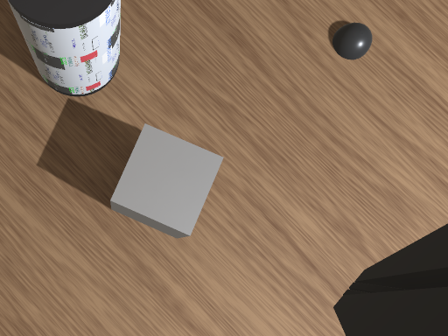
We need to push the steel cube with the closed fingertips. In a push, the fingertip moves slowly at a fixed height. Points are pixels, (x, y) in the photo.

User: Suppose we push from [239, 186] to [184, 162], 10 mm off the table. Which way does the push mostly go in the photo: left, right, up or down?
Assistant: left

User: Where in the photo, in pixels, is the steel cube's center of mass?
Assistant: [162, 185]

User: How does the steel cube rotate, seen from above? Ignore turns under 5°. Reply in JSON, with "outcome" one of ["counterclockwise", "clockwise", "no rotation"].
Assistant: {"outcome": "counterclockwise"}
